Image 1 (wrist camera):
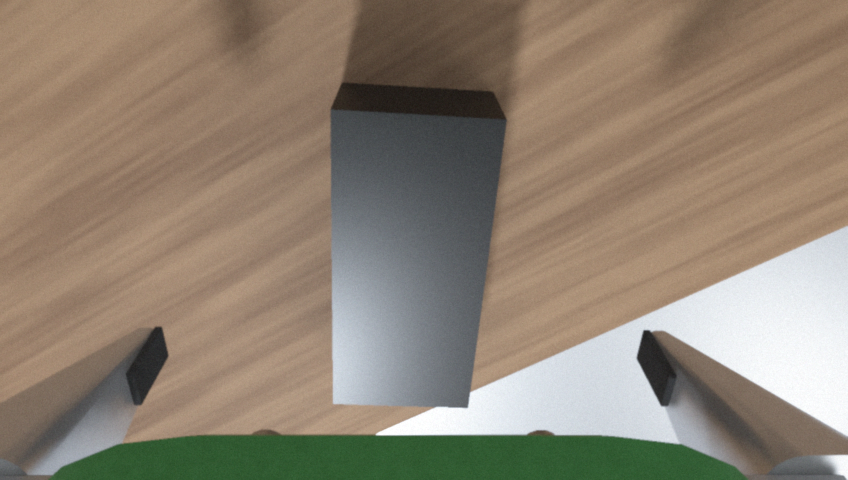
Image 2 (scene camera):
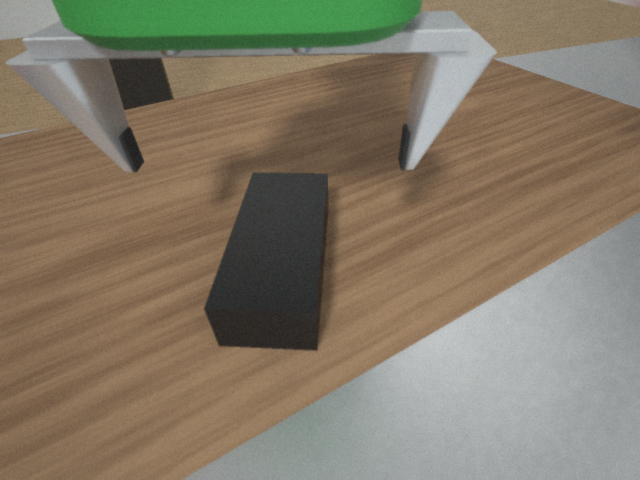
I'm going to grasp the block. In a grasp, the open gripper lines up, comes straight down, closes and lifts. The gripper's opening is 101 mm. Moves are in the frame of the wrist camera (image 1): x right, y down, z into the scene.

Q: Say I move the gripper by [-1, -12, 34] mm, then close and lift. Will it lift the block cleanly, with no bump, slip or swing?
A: Yes.

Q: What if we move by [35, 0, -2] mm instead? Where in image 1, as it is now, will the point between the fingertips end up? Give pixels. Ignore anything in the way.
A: [572, 342]

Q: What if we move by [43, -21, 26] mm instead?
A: [574, 244]
